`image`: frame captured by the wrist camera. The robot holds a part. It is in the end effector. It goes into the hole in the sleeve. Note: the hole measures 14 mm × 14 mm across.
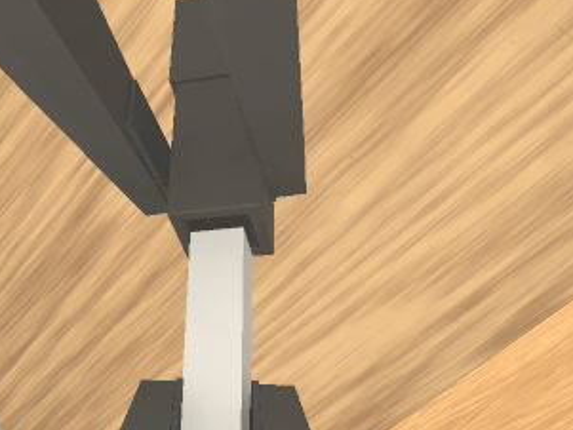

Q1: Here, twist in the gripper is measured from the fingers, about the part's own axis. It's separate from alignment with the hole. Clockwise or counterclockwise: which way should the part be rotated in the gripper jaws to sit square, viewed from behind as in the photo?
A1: Clockwise
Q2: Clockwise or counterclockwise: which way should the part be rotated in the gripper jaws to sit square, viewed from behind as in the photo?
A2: Clockwise
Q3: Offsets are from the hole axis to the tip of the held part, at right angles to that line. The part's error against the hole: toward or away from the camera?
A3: Away
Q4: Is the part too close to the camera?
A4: No.
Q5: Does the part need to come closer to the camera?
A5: Yes.
